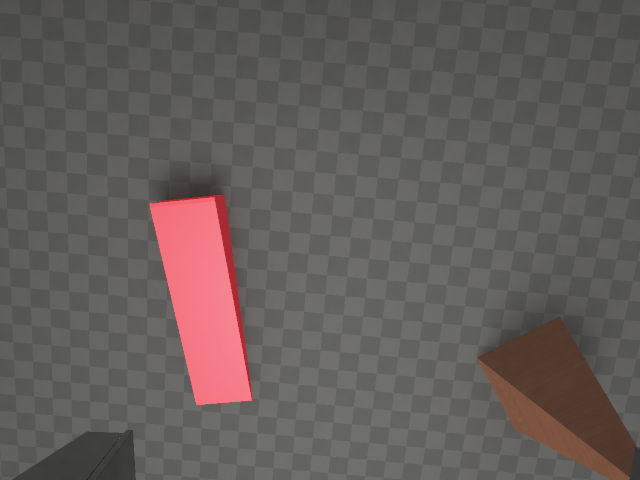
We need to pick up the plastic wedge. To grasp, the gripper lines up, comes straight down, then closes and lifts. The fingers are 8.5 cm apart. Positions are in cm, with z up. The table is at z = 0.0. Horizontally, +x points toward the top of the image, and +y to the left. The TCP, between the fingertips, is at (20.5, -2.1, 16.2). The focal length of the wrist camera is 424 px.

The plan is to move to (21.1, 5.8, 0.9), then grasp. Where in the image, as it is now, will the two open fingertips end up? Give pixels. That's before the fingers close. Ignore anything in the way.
(116, 253) and (276, 257)

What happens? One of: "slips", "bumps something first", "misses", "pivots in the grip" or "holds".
holds

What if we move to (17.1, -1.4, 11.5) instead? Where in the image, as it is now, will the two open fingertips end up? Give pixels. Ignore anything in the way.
(189, 458) and (478, 468)

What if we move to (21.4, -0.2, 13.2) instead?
(111, 345) and (464, 356)

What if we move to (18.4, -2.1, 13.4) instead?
(192, 464) and (537, 476)
